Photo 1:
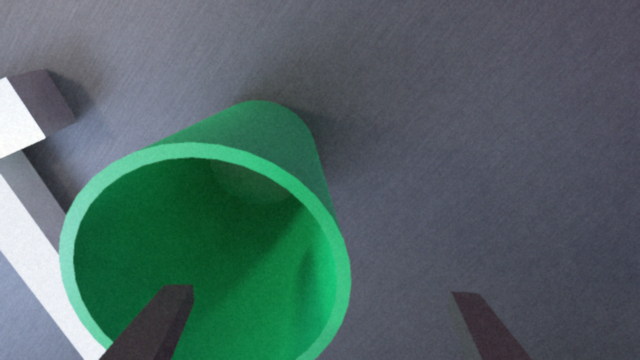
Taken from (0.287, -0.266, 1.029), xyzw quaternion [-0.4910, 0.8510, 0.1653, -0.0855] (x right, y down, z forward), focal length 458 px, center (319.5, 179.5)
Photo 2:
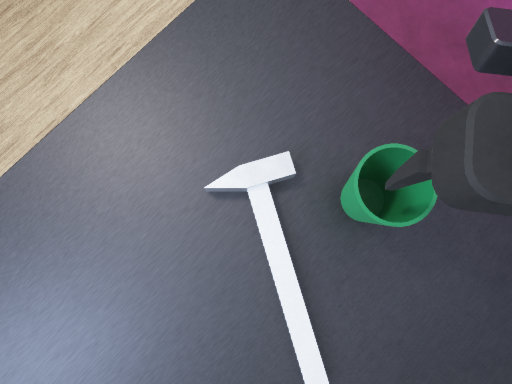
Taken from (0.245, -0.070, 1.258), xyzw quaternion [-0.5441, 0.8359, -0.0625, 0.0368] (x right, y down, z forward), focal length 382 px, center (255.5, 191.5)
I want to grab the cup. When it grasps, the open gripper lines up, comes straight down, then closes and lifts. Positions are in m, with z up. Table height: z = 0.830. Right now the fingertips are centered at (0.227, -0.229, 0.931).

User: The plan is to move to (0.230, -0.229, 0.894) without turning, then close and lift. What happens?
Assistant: It's held firmly, and lifts cleanly.

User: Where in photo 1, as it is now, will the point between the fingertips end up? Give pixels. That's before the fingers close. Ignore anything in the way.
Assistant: (316, 222)

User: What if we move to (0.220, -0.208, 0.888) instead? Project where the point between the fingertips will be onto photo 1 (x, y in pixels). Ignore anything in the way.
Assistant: (280, 263)

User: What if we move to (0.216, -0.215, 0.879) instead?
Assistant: (305, 249)

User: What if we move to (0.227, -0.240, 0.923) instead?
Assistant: (357, 261)

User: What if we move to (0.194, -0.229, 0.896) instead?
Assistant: (370, 304)

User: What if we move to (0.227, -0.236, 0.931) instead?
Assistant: (343, 285)
